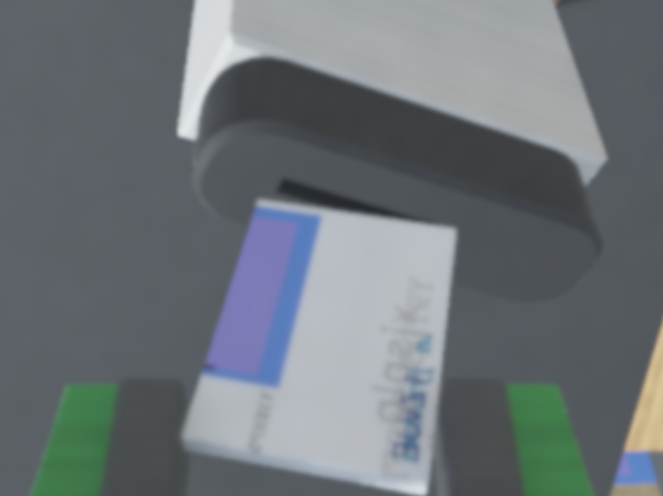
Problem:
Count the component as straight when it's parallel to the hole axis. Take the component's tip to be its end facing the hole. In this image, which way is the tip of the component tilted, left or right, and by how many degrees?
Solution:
Right, 12 degrees

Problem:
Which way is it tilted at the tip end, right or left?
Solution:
right

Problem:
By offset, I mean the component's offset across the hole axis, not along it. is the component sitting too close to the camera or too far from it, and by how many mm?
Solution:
too close to the camera, 12 mm

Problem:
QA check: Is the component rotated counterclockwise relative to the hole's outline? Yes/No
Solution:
Yes

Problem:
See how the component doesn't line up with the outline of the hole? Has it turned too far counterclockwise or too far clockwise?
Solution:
counterclockwise

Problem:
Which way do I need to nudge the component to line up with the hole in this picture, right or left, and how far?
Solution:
Right, 1 mm
